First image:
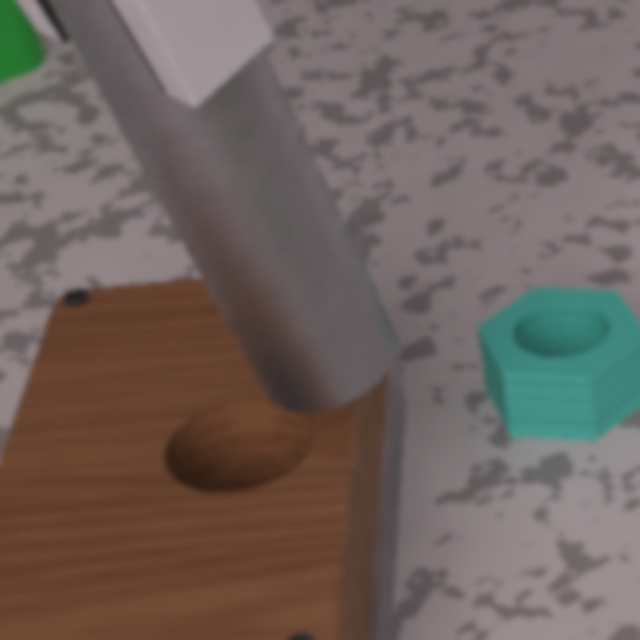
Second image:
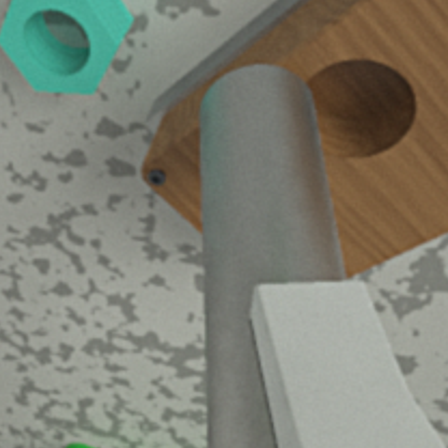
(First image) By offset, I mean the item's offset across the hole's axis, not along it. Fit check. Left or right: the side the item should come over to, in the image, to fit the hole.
Left
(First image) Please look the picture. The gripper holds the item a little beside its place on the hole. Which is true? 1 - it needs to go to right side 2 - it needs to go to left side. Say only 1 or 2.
2
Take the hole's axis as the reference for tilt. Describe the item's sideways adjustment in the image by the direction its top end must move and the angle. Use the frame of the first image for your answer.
Right, 13°
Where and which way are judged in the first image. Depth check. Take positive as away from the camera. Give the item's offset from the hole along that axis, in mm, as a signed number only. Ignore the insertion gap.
+11.6
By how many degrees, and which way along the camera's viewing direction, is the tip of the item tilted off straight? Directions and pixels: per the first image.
3° away from the camera
